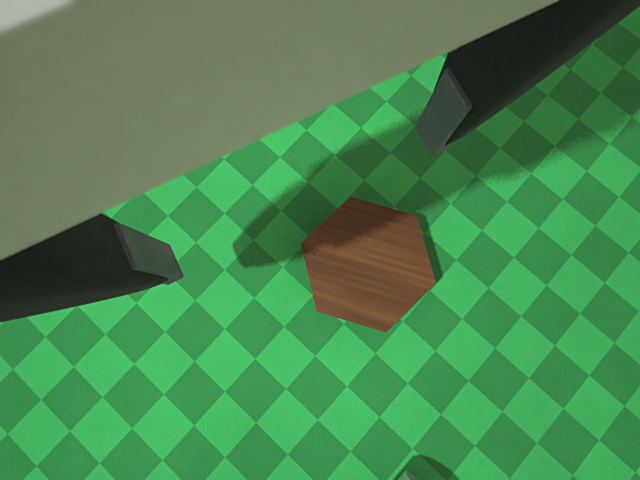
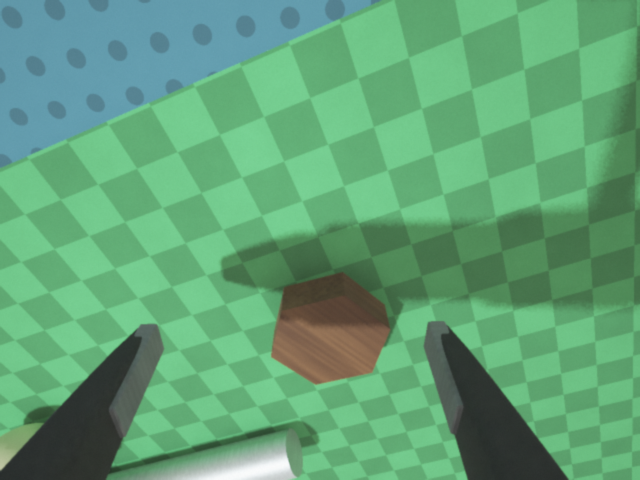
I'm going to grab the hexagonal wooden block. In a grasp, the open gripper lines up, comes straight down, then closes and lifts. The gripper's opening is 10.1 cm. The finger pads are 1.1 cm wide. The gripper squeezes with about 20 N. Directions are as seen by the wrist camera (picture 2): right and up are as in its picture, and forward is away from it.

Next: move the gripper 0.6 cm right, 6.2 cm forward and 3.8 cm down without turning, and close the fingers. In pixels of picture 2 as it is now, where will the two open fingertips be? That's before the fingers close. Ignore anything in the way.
[218, 380] and [406, 378]

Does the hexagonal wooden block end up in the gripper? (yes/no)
no

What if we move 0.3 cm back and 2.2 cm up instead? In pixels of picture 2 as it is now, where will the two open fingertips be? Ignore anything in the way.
[158, 278] and [427, 276]

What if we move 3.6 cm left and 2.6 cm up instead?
[68, 268] and [332, 266]

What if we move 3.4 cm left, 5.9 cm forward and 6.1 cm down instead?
[142, 423] and [332, 422]

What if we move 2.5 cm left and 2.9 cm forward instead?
[132, 321] and [354, 319]

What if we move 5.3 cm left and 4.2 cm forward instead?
[87, 315] and [294, 314]

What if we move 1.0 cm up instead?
[161, 311] and [425, 309]
